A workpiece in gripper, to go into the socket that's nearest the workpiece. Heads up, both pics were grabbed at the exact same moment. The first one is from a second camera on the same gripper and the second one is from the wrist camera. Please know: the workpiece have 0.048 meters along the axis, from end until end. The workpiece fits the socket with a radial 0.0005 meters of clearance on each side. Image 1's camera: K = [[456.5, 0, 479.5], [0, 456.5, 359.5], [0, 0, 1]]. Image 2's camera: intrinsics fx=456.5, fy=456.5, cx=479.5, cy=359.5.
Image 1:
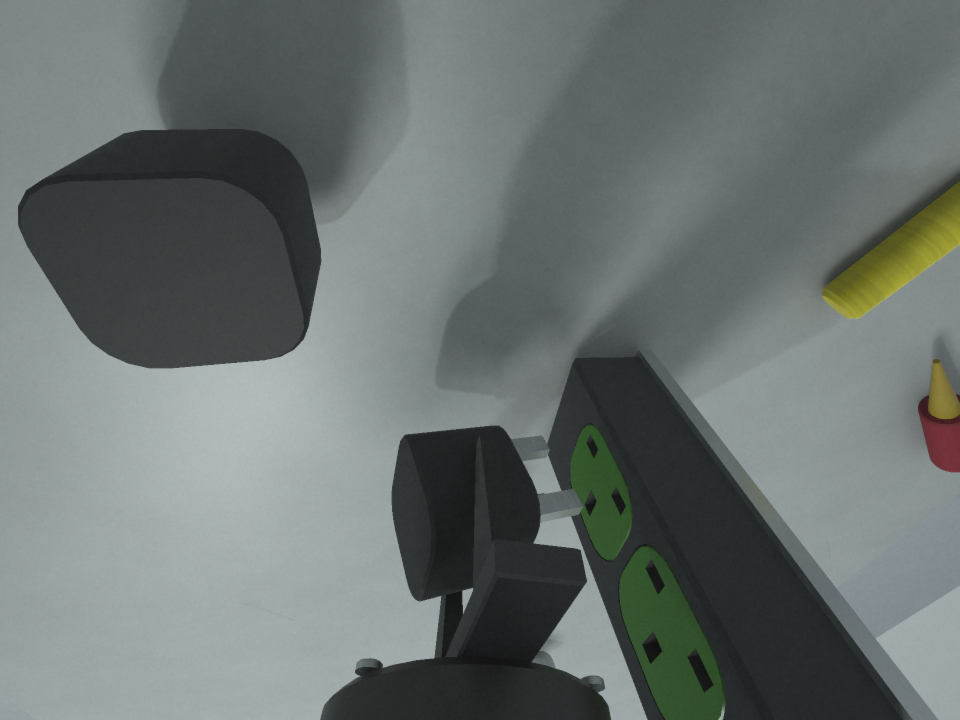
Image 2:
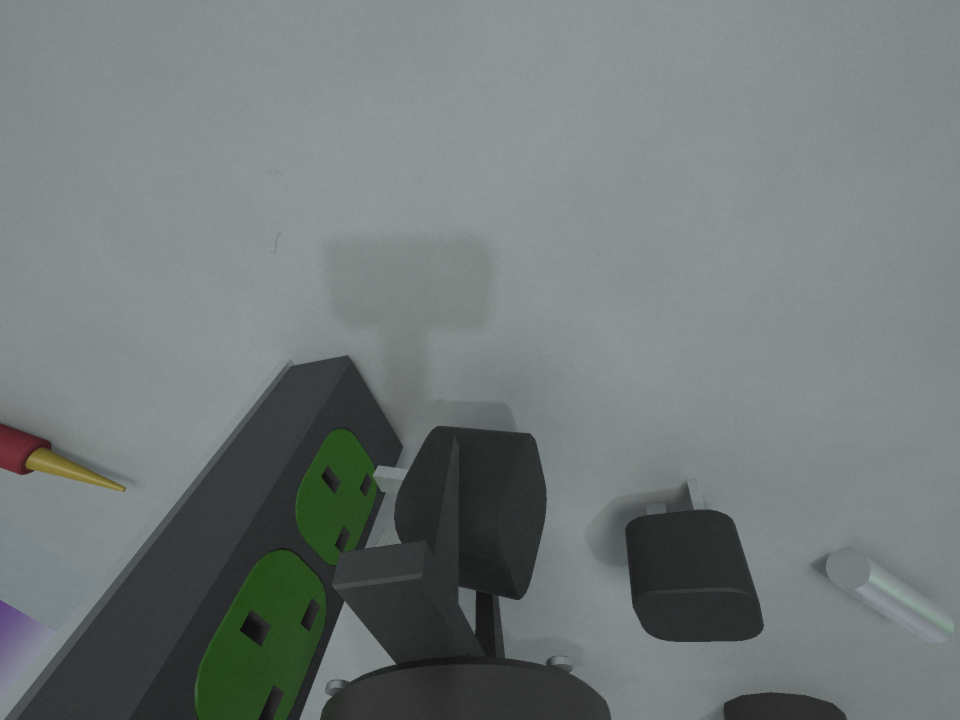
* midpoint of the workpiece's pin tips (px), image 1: (551, 491)
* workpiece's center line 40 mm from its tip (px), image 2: (501, 510)
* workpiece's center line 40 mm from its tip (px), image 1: (434, 511)
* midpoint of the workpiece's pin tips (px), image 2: (386, 493)

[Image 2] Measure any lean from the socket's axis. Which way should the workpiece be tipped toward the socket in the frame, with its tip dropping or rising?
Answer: dropping

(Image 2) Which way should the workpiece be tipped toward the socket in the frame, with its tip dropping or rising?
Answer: dropping

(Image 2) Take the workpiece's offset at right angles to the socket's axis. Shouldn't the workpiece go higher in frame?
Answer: Yes

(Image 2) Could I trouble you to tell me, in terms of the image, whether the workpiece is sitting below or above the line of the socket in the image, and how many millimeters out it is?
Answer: Below, 0.9 mm
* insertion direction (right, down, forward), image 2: [-0.94, 0.16, 0.31]
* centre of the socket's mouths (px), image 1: (596, 489)
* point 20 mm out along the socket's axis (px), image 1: (540, 494)
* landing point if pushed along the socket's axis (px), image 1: (597, 487)

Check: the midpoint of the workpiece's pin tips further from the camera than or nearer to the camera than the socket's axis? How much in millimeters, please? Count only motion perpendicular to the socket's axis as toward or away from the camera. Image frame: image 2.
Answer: further, 1.1 mm

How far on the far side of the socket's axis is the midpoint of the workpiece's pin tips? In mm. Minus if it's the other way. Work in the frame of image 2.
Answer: 1.1

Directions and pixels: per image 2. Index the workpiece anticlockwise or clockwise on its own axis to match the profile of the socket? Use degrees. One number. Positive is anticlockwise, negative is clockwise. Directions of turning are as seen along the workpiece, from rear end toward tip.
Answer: 0
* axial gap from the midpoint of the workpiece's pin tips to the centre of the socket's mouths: 16.6 mm
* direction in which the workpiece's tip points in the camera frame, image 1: [0.92, -0.04, 0.40]
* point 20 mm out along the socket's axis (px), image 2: (394, 489)
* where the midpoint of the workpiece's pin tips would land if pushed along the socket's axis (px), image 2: (344, 496)
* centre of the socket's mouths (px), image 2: (342, 493)

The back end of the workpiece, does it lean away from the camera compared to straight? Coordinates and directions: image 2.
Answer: No

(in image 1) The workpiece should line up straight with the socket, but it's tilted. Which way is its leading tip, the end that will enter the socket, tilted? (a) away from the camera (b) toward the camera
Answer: a
